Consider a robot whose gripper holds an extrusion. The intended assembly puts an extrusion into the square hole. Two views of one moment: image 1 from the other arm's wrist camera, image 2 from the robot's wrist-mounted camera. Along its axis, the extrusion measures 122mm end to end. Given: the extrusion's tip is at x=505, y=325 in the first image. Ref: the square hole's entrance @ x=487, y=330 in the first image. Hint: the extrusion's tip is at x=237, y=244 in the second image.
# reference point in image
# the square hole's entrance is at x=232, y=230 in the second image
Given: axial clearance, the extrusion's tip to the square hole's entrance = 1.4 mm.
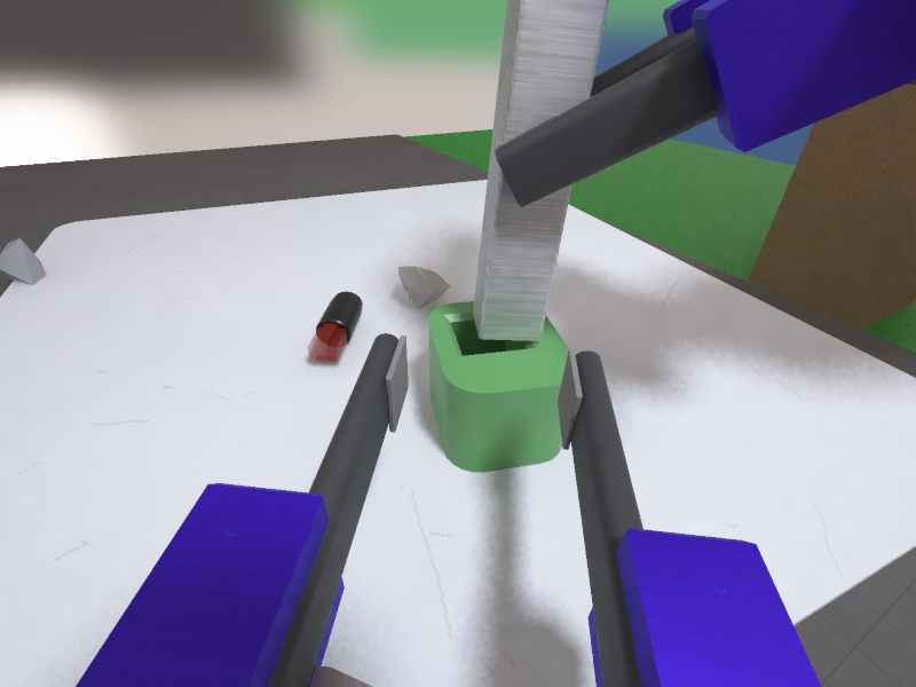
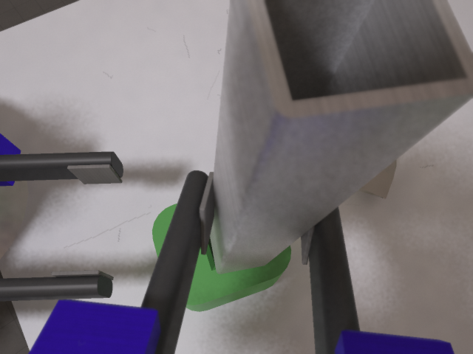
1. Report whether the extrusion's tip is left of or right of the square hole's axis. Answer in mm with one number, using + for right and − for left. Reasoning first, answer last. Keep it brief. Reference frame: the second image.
Tip at x=237, y=244, square hole at x=232, y=230
Gap along the axis ≈ 1.4 mm
Pushed straight in, it lands at x=237, y=245
Its miss has a component of 5.5 px right
Scale that way ≈ 2.52 px/mm
Offset = 5.5 / 2.52 = 2.2 mm
Final answer: 2.2

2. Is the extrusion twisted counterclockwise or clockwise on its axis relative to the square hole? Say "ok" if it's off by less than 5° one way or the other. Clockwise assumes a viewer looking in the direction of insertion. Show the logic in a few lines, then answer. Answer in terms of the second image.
Across its tip, its midline runs from x=212, y=248 to x=262, y=239
Matched to the square hole, that would run from x=213, y=252 to x=261, y=236
So it's rolled about 7° clockwise
Final answer: Clockwise

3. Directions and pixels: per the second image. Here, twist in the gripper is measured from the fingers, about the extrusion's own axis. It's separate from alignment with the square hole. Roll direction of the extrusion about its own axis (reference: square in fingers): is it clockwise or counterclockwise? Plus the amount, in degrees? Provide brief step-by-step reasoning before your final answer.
Across its tip, its midline runs from x=212, y=248 to x=262, y=239
Square in the fingers, that would run from x=212, y=241 to x=262, y=247
So it's rolled about 17° counterclockwise
Final answer: 17° counterclockwise

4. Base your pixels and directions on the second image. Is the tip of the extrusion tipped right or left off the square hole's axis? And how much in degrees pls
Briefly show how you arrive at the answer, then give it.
Tip at x=237, y=244
50 mm back along its center line: x=254, y=211
If it were straight, that would be at x=240, y=201
The difference has a component of 14.0 px right
At about 3.69 px/mm, that's 14.0 / 3.69 = 3.8 mm
Its top leans asin(3.8 / 50) = 4° that way, so its tip points left
Final answer: 4° left

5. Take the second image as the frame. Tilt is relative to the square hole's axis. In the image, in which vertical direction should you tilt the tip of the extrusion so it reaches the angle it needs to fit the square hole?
Down

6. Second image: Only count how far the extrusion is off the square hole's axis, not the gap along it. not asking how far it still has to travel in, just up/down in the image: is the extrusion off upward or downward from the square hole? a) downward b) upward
a
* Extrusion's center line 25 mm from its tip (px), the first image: x=516, y=252
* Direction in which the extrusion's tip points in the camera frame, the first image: [-0.08, 0.86, 0.51]
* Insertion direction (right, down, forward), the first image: [-0.02, 0.82, 0.57]
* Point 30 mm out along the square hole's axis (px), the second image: x=232, y=206
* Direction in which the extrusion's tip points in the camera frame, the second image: [-0.09, 0.34, 0.94]
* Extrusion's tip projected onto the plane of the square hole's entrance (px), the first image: x=505, y=328
